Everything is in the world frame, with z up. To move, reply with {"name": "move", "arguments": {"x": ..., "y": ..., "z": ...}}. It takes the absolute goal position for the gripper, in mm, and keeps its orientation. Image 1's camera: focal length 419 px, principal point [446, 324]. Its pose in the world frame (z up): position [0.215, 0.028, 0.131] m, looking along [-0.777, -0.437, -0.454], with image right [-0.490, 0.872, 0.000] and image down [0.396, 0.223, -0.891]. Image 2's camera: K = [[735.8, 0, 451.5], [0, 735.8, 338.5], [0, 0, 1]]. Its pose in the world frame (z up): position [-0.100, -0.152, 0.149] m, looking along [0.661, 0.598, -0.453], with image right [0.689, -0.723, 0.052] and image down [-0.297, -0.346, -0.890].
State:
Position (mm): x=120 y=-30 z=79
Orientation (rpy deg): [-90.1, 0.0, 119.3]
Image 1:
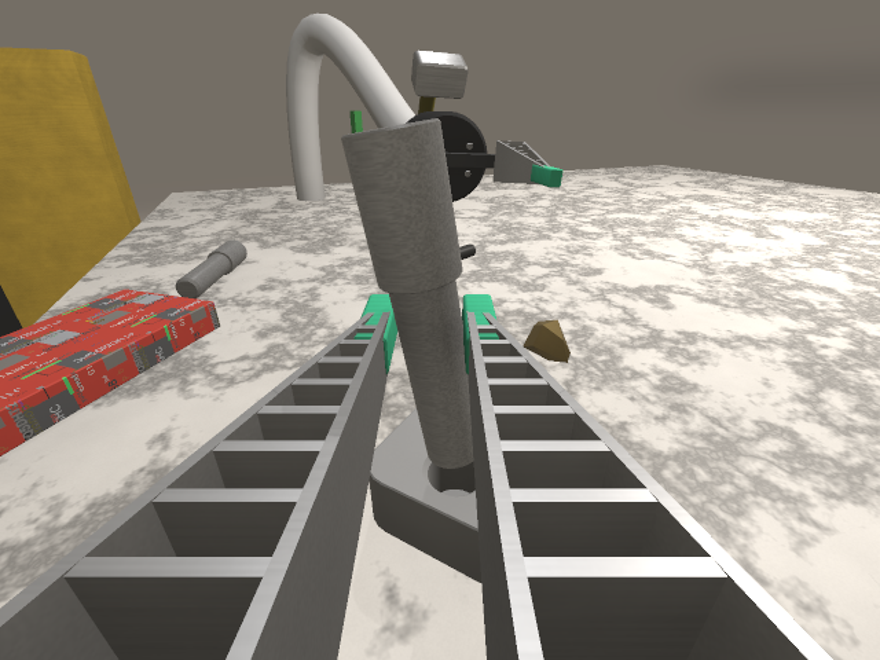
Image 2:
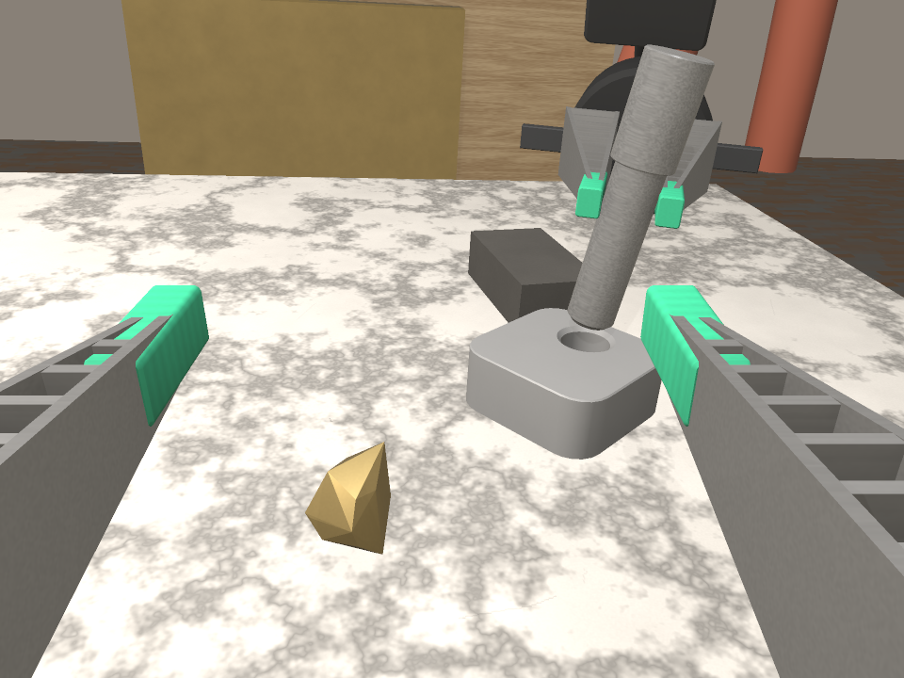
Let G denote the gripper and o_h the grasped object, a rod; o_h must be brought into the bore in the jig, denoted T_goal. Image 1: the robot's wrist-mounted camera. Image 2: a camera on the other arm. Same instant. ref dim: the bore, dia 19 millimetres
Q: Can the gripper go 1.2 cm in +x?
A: {"name": "move", "arguments": {"x": 132, "y": -30, "z": 79}}

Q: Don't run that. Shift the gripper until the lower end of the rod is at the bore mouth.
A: {"name": "move", "arguments": {"x": 120, "y": -30, "z": 71}}
